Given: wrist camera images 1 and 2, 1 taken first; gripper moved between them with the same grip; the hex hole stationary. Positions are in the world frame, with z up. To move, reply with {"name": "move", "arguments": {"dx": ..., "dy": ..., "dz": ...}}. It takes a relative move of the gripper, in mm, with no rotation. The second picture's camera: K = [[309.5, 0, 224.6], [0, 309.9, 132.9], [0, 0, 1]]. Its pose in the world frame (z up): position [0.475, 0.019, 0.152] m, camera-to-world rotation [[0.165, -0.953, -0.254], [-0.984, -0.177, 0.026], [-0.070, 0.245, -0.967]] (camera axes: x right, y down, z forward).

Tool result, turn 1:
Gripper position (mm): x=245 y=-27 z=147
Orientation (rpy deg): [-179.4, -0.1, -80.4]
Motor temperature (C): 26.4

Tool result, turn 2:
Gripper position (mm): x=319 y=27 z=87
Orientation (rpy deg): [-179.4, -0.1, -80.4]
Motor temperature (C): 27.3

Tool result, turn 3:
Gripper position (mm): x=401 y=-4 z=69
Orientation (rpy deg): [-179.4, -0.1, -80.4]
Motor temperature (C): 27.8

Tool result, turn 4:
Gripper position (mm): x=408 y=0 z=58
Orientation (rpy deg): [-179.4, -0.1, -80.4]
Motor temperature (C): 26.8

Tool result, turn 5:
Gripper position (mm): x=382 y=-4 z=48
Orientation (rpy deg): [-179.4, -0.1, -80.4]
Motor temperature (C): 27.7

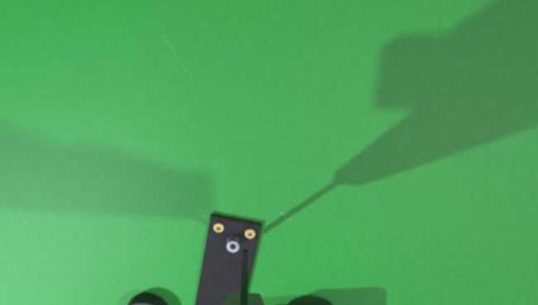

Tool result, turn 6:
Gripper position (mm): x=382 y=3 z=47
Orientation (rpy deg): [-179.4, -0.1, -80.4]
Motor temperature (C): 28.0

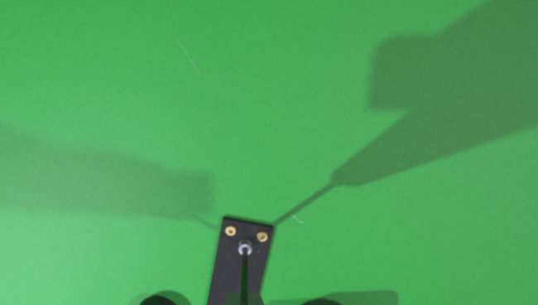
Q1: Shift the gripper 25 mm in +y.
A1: {"name": "move", "arguments": {"dx": 0, "dy": 25, "dz": 0}}
